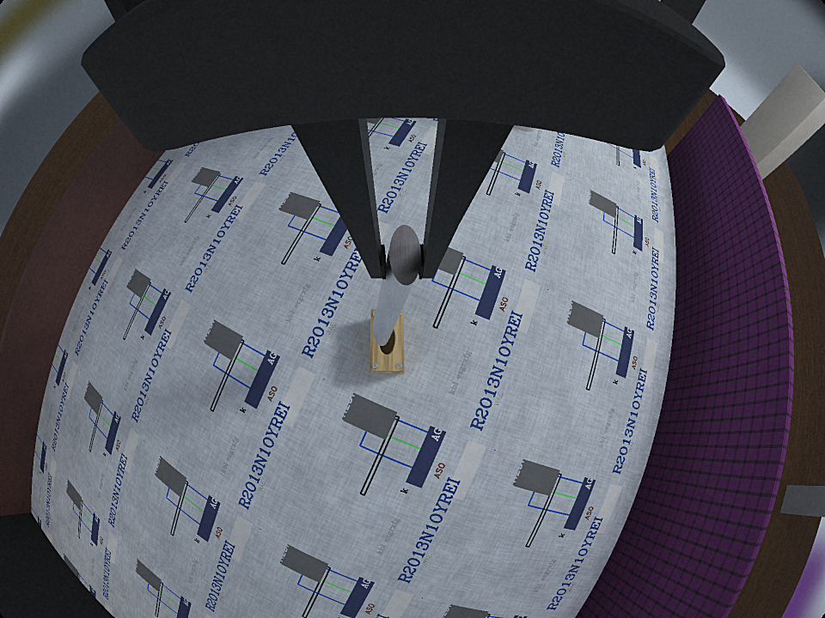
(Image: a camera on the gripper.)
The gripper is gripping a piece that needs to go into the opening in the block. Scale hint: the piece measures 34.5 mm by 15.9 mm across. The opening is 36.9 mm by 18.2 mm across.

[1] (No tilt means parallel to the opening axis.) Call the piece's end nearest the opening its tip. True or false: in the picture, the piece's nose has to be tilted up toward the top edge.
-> True
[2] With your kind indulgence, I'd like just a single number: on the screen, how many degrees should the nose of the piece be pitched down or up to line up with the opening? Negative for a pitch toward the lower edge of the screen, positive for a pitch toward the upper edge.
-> +3°
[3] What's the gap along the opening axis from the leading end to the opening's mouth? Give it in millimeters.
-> Can't tell exactly when looking along the axis: probably 48 to 85 mm. A side view would help.
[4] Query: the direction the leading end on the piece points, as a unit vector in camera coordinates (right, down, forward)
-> [-0.18, 0.33, 0.93]
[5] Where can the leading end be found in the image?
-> [382, 326]
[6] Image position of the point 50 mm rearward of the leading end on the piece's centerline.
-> [388, 307]
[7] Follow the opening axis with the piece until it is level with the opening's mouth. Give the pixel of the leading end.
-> [386, 343]
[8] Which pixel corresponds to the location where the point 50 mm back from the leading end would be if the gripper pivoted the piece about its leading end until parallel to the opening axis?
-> [377, 310]
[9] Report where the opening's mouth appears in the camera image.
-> [386, 338]
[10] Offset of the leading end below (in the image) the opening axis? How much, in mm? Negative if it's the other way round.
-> 5.9
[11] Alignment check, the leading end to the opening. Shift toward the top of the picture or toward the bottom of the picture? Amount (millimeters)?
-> up, 5.9 mm
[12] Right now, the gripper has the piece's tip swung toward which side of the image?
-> Left
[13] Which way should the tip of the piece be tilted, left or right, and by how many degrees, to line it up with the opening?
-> Right, 9 degrees
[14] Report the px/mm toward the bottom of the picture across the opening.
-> 0.9
